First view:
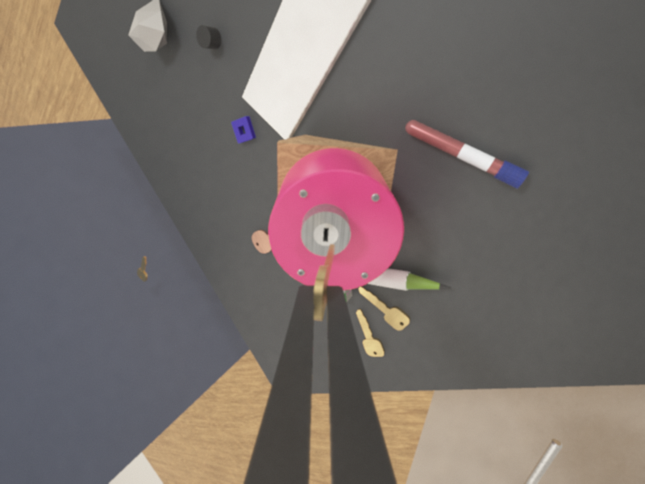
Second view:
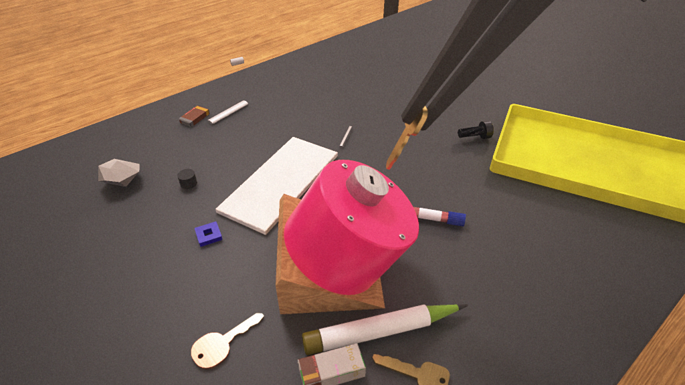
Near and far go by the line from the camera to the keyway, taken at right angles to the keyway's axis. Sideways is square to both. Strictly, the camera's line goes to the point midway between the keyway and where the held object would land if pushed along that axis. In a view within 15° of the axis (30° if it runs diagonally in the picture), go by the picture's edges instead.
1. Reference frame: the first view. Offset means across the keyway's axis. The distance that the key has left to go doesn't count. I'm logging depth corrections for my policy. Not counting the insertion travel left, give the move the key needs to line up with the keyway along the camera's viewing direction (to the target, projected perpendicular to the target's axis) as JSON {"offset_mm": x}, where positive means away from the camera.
{"offset_mm": -1.1}
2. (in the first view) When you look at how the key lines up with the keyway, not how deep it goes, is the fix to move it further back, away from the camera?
No
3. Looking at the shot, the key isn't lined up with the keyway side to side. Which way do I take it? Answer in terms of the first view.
Left
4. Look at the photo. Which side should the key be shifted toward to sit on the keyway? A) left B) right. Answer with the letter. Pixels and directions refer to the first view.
A
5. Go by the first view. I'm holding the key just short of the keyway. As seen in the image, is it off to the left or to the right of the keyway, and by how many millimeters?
To the right, 3.4 mm
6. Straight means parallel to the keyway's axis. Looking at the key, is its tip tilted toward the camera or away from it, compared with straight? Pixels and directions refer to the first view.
away
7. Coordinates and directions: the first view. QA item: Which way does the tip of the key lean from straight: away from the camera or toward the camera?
The tip leans 4° away from the camera.
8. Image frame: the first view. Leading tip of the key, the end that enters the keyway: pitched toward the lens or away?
Away
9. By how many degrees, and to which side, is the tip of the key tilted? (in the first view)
8° to the right
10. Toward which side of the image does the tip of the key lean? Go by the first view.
Right
